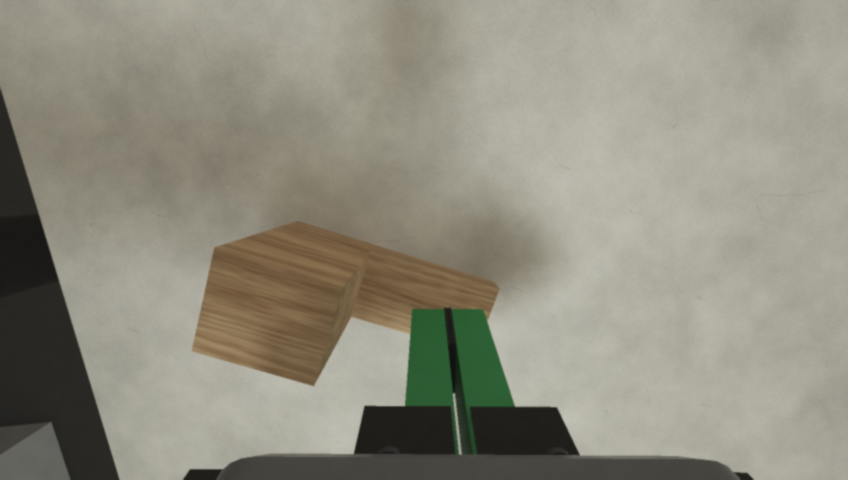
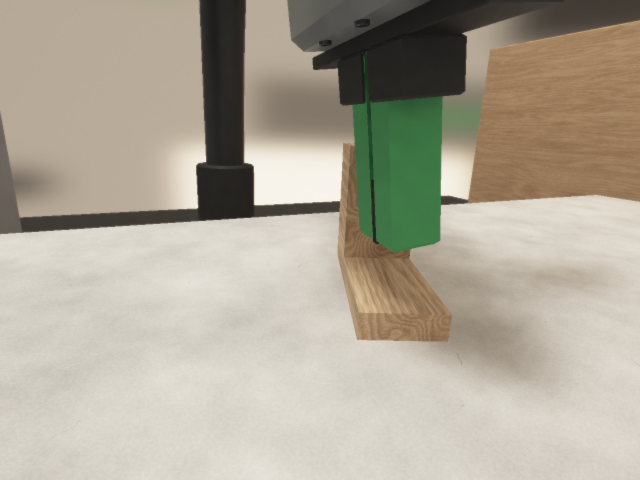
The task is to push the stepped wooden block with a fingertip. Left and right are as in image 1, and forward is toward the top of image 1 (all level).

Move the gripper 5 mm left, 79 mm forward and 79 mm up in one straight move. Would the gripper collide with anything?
No.

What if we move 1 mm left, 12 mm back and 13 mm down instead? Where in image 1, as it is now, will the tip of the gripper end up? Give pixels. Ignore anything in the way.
(443, 342)

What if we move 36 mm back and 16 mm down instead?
(444, 381)

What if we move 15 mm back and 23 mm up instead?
(450, 390)

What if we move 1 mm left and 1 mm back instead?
(444, 331)
